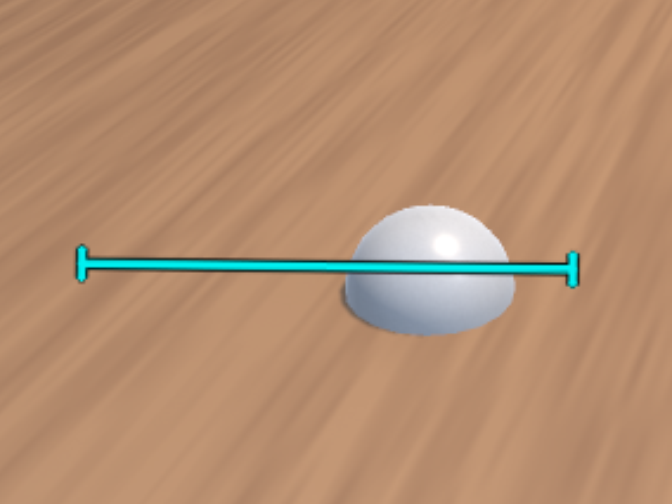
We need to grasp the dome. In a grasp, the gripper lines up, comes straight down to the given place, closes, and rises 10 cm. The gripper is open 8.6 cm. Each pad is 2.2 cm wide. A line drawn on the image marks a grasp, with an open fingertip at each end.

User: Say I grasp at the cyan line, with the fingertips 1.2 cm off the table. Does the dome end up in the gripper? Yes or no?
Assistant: No
